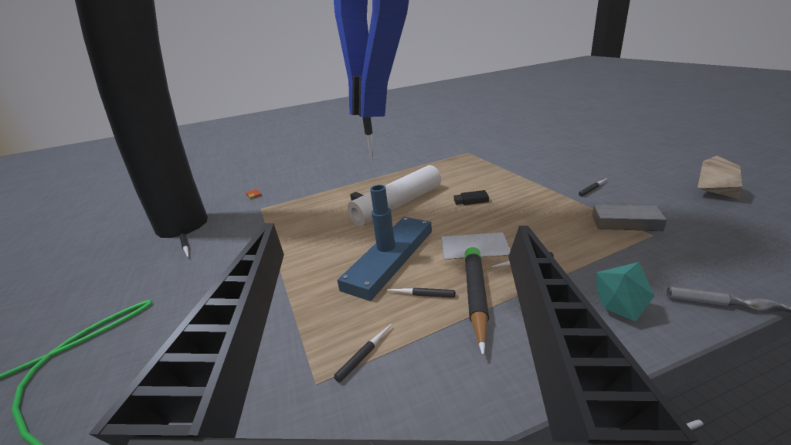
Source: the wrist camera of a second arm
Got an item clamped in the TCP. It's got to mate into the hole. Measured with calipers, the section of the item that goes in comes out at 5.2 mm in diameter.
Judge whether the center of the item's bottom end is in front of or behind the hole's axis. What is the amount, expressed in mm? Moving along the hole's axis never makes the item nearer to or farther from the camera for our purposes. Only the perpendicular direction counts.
Can't tell exactly from this view: somewhere between 8.0 mm in front and 2.0 mm behind. I'd look again from closer, or from another side.
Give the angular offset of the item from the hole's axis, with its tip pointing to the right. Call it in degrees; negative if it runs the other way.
0
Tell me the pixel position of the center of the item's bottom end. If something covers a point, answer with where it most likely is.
(372, 160)
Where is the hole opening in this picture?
(377, 187)
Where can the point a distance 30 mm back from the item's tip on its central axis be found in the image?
(367, 125)
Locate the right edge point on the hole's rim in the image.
(383, 187)
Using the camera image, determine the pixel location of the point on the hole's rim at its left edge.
(371, 188)
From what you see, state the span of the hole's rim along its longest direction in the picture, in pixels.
12 px
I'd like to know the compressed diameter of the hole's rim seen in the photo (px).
5 px
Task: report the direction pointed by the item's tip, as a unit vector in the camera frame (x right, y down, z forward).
[0.10, 0.87, 0.48]
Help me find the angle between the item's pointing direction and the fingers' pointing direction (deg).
12°
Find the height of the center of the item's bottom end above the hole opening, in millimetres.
27.4 mm
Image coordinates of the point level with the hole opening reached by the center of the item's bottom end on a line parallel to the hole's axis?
(376, 189)
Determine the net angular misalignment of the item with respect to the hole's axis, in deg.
0°
